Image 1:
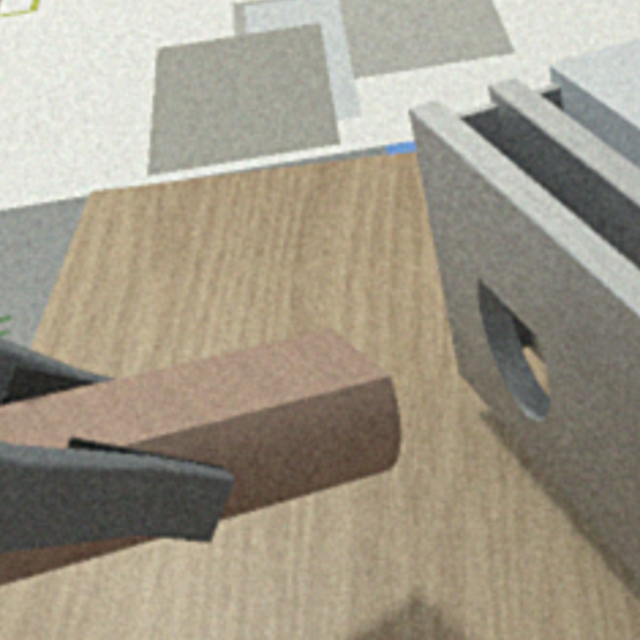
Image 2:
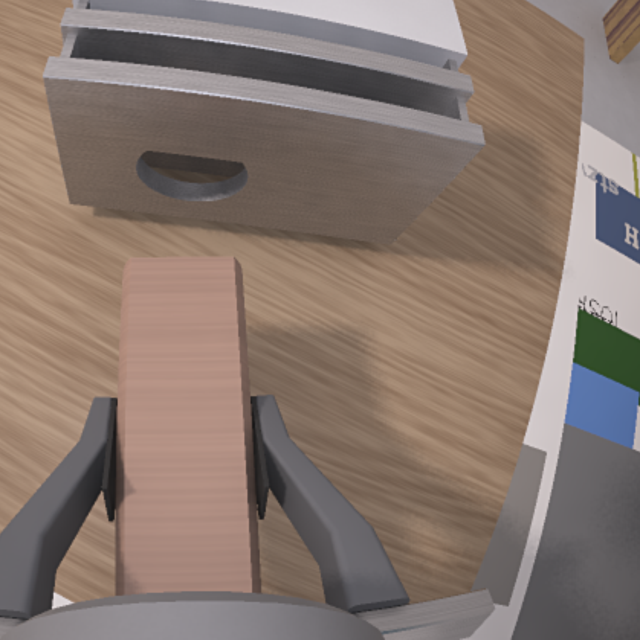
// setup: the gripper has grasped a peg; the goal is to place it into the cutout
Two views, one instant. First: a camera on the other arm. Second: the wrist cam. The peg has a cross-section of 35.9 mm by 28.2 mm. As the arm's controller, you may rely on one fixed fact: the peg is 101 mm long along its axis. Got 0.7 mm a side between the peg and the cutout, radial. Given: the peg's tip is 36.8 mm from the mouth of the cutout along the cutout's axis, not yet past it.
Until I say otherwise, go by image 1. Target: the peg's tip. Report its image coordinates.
(364, 393)
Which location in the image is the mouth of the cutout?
(513, 345)
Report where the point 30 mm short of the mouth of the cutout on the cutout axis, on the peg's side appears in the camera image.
(393, 389)
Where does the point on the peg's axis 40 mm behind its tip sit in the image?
(187, 440)
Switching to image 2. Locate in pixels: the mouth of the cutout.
(191, 174)
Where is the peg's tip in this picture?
(182, 275)
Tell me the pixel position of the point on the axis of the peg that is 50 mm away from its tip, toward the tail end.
(184, 438)
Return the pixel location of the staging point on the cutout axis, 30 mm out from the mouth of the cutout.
(182, 256)
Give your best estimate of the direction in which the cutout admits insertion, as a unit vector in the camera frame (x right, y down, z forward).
[0.07, -0.93, 0.37]
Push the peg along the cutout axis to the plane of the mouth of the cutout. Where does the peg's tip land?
(194, 171)
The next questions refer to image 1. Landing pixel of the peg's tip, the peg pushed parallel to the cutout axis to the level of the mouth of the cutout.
(513, 339)
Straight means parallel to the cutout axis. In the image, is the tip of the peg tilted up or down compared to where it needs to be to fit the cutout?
down
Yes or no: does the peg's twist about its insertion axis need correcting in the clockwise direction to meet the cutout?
Yes
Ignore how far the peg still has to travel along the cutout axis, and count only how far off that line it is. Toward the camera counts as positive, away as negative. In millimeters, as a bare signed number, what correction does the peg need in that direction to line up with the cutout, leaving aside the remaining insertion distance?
-1.6
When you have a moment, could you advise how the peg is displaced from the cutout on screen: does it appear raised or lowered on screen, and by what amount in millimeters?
Raised, 1.3 mm
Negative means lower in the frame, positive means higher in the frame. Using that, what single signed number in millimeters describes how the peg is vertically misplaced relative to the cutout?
+1.3 mm
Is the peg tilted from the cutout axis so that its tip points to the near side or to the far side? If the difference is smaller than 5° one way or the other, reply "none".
Far side
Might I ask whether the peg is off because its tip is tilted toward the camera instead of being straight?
No
